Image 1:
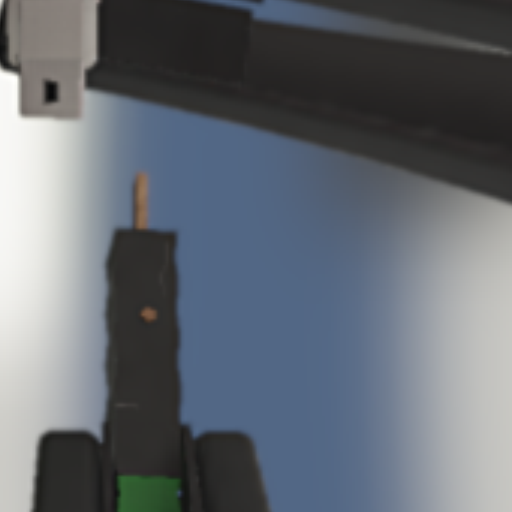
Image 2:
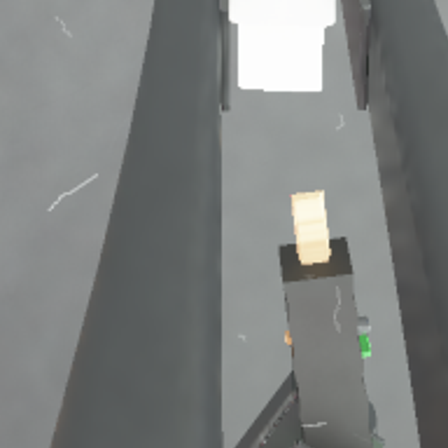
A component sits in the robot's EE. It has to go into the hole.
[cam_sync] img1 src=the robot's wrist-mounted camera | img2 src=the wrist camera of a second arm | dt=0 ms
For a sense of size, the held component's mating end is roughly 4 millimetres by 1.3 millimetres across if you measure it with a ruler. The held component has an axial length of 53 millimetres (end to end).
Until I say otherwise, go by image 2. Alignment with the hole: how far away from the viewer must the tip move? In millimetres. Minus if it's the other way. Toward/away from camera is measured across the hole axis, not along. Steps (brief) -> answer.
Image 2: tip at (307, 195), hole at (281, 76)
Image 1: tip at (139, 180), hole at (50, 92)
Let g be the gap along the axis, d the offset away from image 2's camera, and s the offset to the right in image 2
s ≈ 3.6 mm
In image 2 it looks 14.0 mm out along the axis: 0.87 g - 0.5 d + 0.01 s = 14.0
In image 1 it looks 10.5 mm across the axis (right is positive): -1.0 d + 0.01 s = 10.5
Solving: g = 10.0 mm, d = -10.5 mm
So: 10.5
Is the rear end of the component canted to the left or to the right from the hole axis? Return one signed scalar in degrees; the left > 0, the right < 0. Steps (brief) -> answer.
Tip at (307, 195)
30 mm back along its center line: (332, 402)
If it were straight, that would be at (303, 402)
The difference has a component of 29.3 px to the right
At about 7.72 px/mm, that's 29.3 / 7.72 = 3.8 mm
Its rear end leans asin(3.8 / 30) = 7° that way, so its tip points to the left
So: -7
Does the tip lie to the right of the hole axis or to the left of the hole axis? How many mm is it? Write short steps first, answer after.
Tip at (307, 195), hole at (281, 76)
Gap along the axis ≈ 10.2 mm
Pushed straight in, it lands at (308, 121)
Its miss has a component of 28.2 px to the right
Scale that way ≈ 7.84 px/mm
Offset = 28.2 / 7.84 = 3.6 mm
So: 3.6 mm right
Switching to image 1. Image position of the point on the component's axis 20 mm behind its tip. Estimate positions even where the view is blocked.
(141, 337)
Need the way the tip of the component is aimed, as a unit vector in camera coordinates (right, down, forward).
[0.02, -0.84, 0.54]
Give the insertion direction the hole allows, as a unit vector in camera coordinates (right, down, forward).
[0.01, -0.76, 0.64]
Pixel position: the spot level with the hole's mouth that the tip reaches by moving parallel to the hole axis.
(138, 113)
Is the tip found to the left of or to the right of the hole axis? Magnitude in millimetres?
10.4 mm right
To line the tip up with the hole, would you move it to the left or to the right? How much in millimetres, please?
10.4 mm left
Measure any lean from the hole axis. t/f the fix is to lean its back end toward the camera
true
